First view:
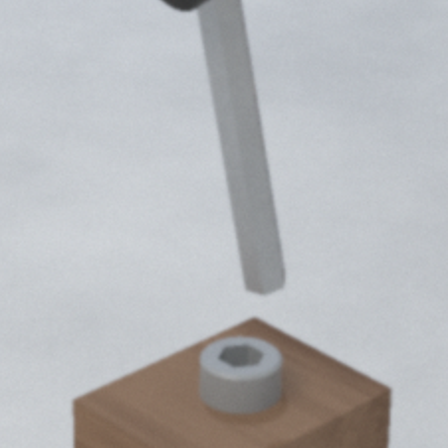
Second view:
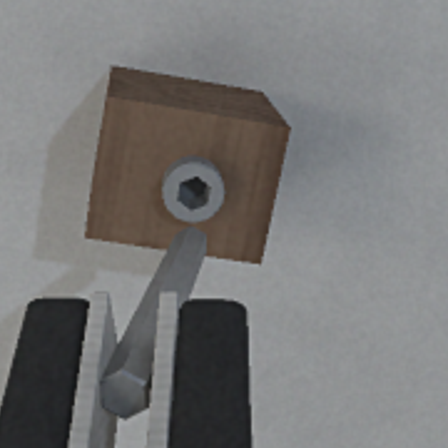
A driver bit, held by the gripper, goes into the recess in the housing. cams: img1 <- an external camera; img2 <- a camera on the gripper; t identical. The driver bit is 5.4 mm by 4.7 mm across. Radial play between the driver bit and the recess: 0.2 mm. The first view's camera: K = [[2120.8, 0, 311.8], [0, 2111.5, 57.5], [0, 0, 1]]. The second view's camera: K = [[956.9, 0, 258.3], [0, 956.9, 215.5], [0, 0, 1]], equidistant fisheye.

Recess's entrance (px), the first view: (241, 355)
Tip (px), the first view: (266, 284)
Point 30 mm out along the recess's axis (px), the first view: (246, 133)
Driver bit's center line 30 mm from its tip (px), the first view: (229, 66)
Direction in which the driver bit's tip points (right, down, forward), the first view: [0.13, 0.87, 0.48]
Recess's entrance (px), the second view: (194, 193)
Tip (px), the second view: (191, 242)
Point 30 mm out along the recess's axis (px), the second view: (209, 256)
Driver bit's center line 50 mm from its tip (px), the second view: (135, 368)
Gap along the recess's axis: 11.9 mm
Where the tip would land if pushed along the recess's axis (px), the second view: (186, 218)
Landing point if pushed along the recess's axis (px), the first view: (263, 370)

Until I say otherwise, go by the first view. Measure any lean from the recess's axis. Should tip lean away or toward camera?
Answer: toward

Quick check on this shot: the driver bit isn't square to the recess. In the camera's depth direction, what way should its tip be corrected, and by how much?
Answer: Toward the camera, 6°

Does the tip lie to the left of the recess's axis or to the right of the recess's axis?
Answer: Right

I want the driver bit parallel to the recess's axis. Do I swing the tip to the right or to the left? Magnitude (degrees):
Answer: Left, 9°

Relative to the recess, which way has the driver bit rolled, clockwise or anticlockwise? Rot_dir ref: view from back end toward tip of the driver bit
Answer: Anticlockwise

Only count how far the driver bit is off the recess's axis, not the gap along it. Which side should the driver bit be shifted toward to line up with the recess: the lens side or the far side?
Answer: the far side
